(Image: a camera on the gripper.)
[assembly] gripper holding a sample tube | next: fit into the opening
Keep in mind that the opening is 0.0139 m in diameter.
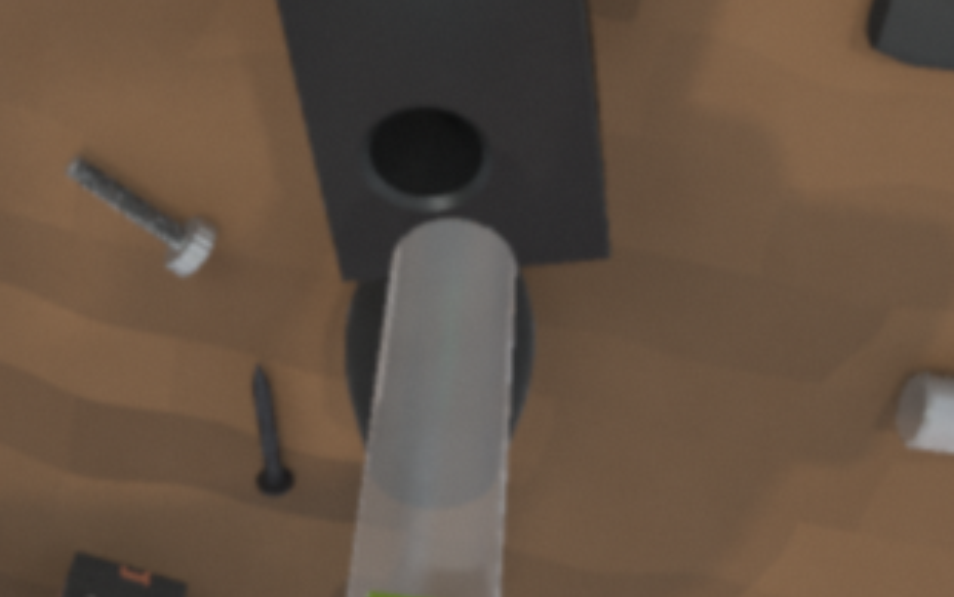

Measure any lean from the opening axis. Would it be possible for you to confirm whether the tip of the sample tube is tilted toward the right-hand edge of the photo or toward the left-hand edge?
It is tilted toward the right-hand edge.

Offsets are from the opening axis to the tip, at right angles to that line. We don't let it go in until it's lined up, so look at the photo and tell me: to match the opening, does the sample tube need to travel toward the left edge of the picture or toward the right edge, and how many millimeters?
Toward the left edge, 3.8 mm

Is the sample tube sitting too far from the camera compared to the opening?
No

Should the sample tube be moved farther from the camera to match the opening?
Yes

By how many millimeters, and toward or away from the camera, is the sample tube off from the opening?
4.9 mm toward the camera.
